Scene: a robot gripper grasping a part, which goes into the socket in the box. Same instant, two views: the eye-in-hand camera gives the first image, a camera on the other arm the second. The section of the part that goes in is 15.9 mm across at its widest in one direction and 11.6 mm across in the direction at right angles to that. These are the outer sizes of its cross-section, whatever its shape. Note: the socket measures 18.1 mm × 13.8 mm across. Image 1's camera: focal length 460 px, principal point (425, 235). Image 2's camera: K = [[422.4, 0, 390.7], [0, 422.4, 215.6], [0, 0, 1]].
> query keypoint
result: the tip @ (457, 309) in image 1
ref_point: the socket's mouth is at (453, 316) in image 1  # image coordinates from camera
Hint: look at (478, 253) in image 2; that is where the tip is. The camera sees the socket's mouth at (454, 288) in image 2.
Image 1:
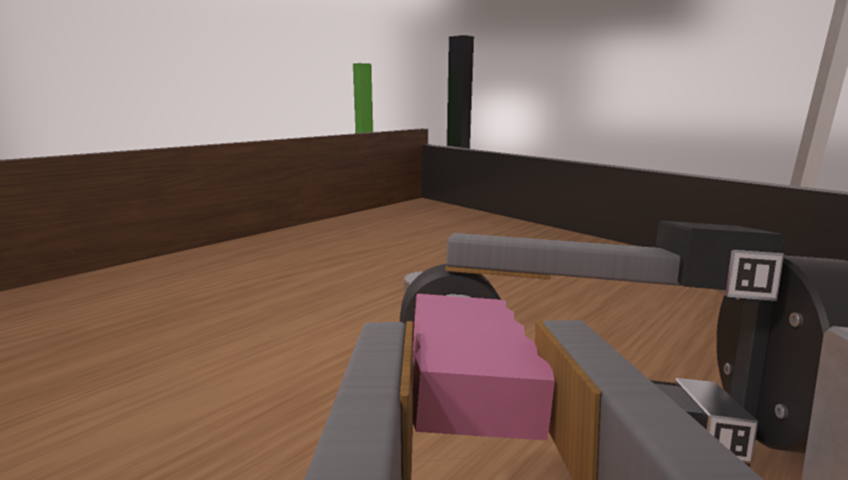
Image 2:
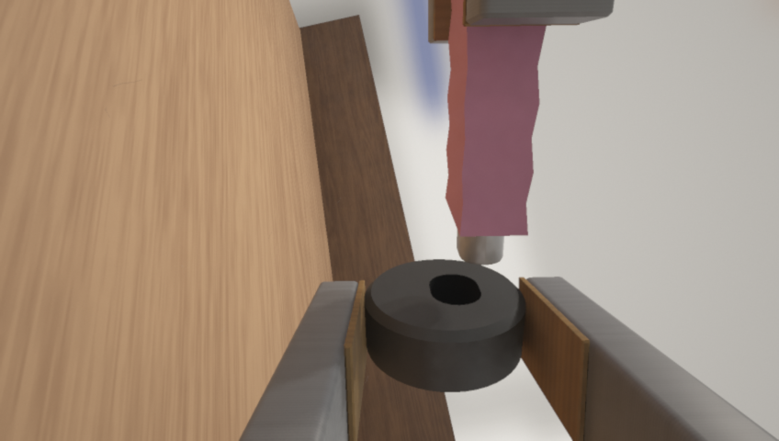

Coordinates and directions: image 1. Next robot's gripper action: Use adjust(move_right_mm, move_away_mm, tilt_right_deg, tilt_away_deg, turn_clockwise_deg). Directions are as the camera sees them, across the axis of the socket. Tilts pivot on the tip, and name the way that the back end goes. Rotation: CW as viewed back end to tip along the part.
adjust(-2.2, 5.9, 0, 0, -1)

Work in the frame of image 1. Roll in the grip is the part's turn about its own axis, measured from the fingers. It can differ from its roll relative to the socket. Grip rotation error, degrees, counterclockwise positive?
-5°
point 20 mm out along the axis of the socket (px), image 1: (457, 332)
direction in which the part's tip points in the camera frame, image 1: [-0.01, -0.12, 0.99]
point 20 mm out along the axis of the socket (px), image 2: (456, 220)
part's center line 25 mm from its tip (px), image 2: (483, 161)
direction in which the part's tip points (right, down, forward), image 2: [0.02, 0.95, 0.31]
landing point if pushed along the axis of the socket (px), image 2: (477, 288)
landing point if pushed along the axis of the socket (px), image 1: (455, 301)
